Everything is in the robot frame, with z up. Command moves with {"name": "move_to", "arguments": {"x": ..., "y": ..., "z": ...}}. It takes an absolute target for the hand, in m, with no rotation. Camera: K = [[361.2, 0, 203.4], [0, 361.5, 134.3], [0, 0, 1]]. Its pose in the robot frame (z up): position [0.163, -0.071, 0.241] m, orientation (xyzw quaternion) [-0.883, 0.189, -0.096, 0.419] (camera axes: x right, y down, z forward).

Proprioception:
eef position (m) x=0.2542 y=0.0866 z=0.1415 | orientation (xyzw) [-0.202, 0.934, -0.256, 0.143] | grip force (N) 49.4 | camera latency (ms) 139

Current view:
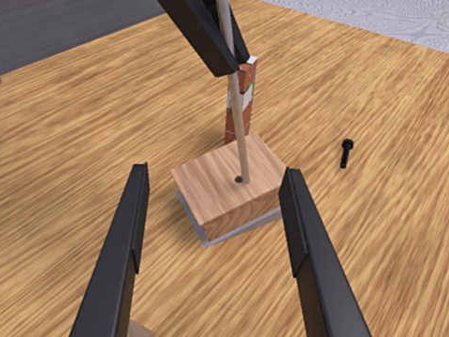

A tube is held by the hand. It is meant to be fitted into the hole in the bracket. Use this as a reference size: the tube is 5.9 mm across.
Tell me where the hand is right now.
x=0.2542 y=0.0866 z=0.1415

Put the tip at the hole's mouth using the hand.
{"name": "move_to", "arguments": {"x": 0.2522, "y": 0.0938, "z": 0.1375}}
